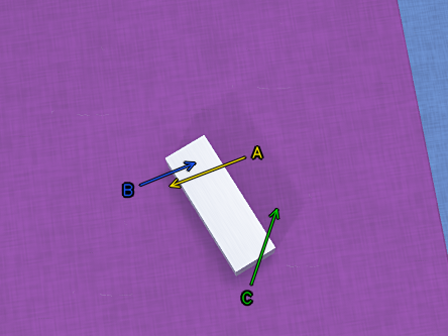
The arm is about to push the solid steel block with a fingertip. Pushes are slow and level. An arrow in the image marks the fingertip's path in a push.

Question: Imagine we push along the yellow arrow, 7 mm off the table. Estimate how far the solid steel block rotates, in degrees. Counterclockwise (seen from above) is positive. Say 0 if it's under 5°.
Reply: 43
